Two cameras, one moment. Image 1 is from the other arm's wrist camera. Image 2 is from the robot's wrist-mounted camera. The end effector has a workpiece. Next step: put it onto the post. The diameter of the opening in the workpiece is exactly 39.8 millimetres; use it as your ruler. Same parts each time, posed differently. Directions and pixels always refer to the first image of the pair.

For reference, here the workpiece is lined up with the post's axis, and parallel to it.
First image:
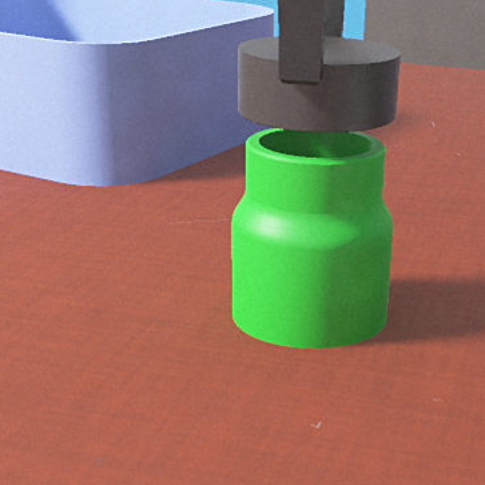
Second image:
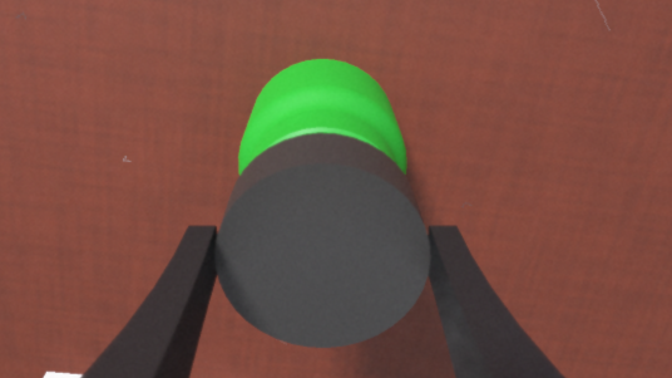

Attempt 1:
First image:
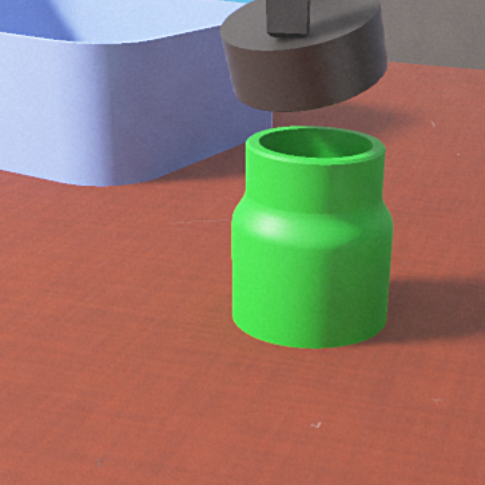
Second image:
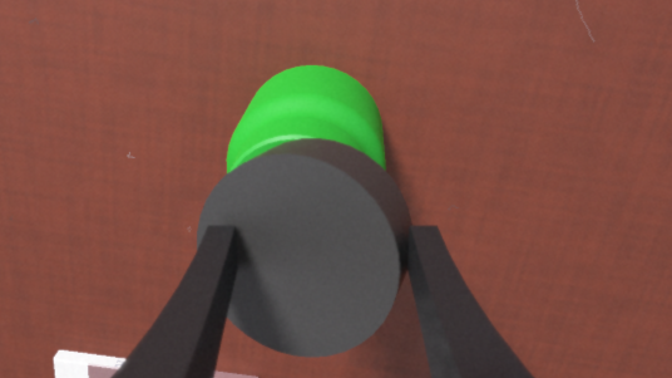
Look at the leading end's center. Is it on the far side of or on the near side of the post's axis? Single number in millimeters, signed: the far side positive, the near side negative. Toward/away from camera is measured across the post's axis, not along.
+6.9
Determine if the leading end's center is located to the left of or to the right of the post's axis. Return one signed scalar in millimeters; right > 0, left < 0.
-2.2
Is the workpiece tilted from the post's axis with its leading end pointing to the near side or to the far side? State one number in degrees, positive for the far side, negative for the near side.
+13.0
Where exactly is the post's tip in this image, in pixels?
(315, 142)

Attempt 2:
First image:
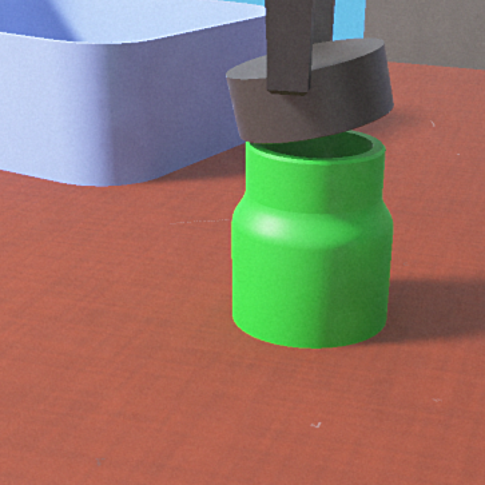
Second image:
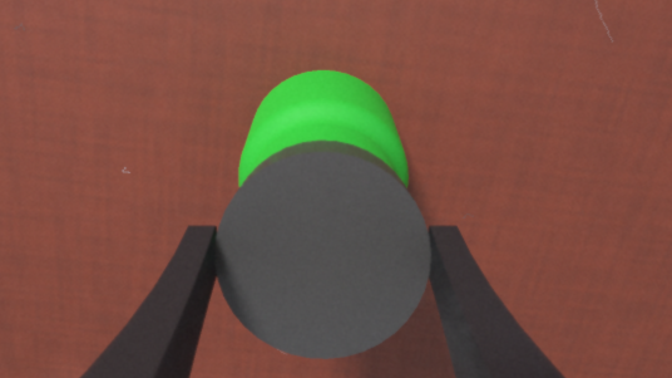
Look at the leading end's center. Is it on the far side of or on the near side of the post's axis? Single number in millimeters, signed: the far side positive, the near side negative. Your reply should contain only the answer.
-0.1
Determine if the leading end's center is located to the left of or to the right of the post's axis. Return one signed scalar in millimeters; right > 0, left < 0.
-0.1
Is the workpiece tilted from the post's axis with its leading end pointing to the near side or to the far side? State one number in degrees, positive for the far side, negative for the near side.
-0.9
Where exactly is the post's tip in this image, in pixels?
(315, 142)
